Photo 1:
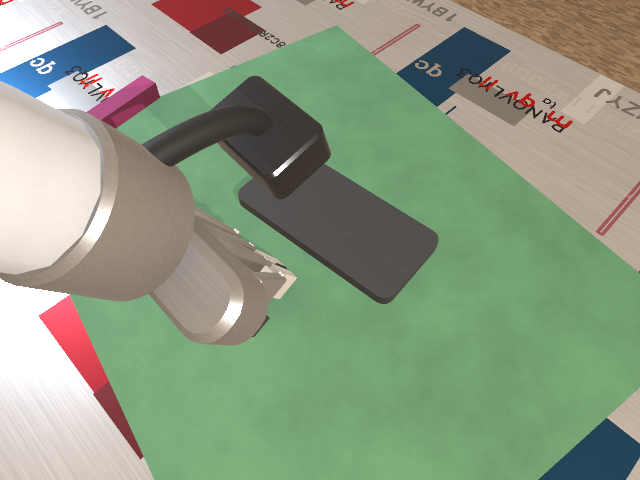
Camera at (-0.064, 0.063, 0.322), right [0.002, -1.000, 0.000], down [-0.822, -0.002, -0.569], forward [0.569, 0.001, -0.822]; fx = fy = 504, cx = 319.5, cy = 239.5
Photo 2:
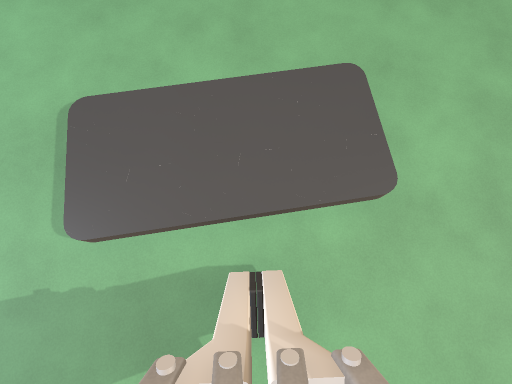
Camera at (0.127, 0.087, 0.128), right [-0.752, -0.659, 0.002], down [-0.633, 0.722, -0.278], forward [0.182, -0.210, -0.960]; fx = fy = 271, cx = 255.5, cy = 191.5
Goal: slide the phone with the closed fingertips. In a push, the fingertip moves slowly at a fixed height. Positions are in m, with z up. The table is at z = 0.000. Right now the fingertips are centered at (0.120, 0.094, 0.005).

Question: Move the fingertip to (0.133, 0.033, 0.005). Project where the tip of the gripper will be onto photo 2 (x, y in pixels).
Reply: (320, 173)

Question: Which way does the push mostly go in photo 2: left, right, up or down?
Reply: up

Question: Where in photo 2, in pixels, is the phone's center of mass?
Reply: (228, 146)

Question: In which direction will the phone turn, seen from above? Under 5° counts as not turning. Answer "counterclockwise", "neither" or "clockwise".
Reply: counterclockwise
